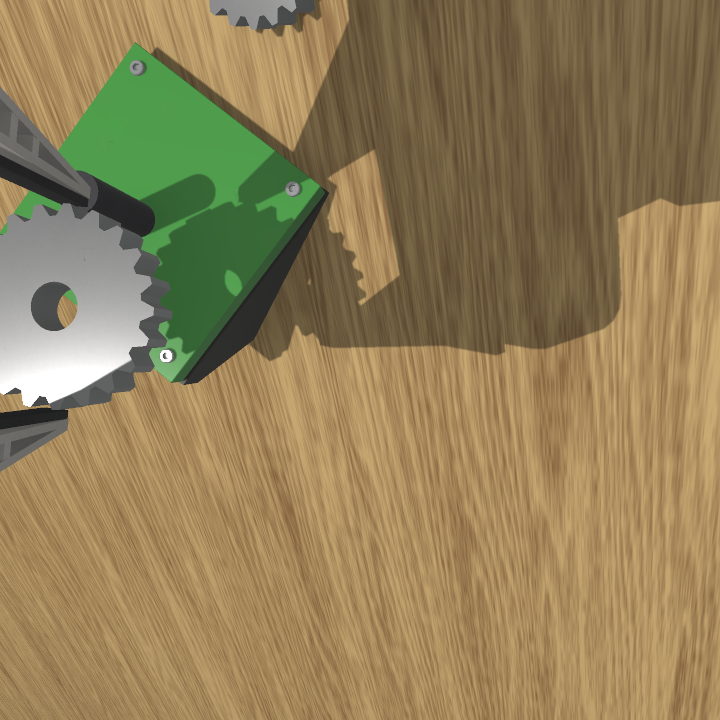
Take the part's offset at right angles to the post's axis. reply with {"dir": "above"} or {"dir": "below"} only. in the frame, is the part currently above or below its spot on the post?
{"dir": "below"}
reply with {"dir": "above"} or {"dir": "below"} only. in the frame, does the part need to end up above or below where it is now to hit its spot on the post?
{"dir": "above"}
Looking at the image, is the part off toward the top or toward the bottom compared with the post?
It's off toward the bottom of the image.
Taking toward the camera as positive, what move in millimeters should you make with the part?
-11.3 mm
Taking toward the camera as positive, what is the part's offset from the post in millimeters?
11.3 mm
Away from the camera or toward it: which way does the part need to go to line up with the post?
away
